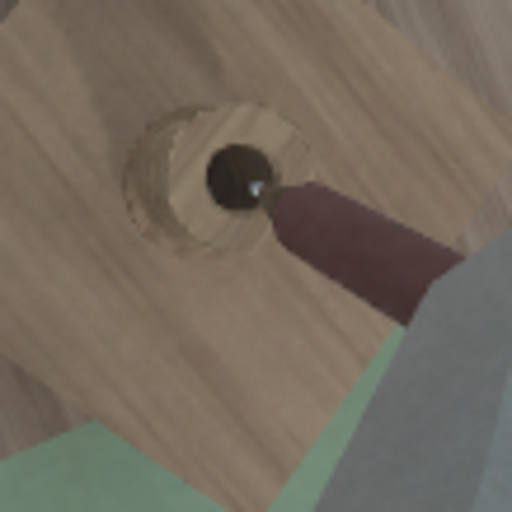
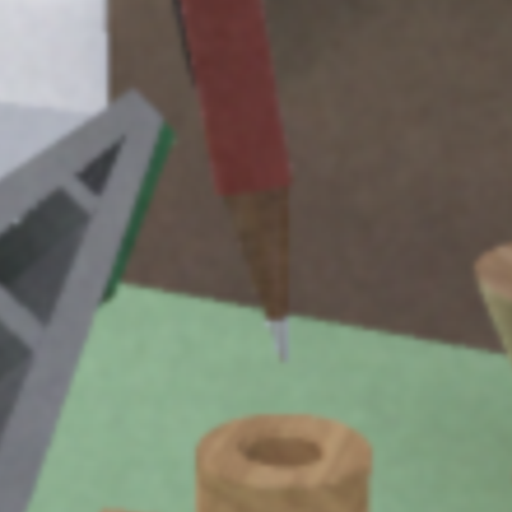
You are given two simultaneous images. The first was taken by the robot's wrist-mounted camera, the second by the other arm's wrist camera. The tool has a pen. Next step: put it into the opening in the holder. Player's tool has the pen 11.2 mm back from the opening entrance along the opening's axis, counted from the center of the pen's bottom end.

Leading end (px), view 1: (253, 187)
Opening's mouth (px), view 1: (241, 177)
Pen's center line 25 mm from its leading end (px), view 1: (316, 224)
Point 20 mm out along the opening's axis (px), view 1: (270, 174)
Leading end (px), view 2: (284, 361)
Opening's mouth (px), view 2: (284, 446)
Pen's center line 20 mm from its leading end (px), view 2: (257, 206)
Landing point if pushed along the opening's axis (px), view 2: (283, 441)
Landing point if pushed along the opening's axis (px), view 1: (238, 188)
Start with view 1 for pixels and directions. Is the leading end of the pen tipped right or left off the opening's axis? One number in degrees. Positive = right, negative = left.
-7
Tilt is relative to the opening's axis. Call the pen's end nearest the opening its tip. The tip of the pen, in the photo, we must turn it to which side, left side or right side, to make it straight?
right
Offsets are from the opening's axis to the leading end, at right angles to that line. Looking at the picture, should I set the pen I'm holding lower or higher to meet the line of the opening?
higher
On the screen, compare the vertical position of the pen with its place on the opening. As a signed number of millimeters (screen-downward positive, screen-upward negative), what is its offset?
+1.6 mm
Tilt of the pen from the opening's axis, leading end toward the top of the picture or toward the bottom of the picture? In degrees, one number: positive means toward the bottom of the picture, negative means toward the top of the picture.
-12
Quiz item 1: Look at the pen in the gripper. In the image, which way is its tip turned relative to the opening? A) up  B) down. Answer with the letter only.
A
